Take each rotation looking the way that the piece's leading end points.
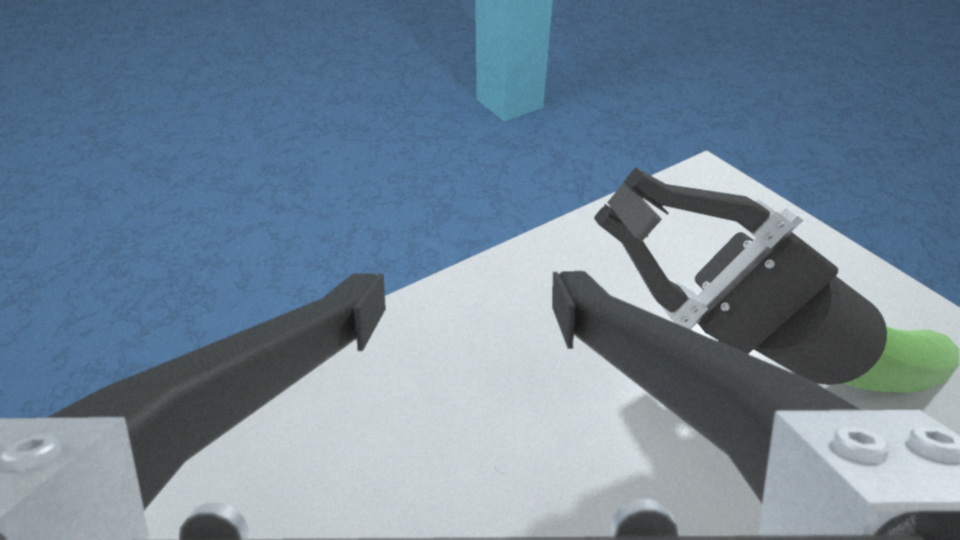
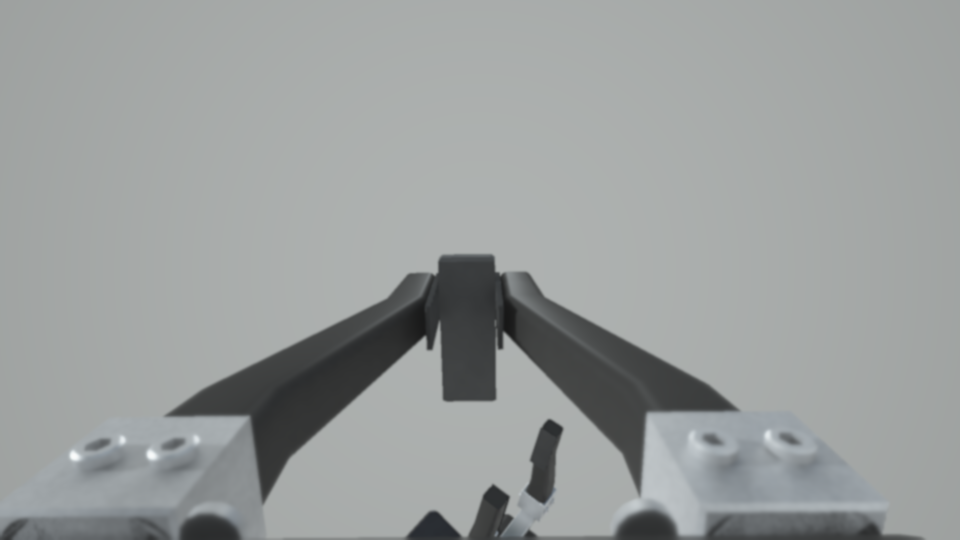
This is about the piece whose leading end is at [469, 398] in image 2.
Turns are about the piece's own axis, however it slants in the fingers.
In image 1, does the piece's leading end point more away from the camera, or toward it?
toward
